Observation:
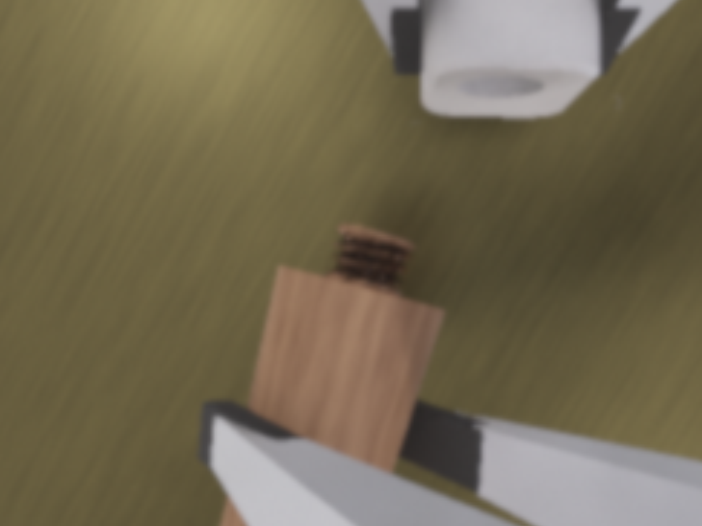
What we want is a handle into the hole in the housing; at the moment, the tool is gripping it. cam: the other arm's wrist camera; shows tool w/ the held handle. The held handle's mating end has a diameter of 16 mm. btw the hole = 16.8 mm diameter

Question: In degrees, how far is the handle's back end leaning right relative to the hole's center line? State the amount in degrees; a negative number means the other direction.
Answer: -15
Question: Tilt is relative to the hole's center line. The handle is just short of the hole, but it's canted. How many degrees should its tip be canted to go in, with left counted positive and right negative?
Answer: +15°
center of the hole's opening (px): x=500, y=87
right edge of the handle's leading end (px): x=413, y=244
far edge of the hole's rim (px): x=497, y=98
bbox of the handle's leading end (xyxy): [341, 224, 413, 244]
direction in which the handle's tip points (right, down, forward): [0.26, -0.96, 0.10]
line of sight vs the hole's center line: 75°
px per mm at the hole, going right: 5.1
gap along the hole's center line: 28.7 mm
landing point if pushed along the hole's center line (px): x=379, y=89
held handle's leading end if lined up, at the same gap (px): x=500, y=234
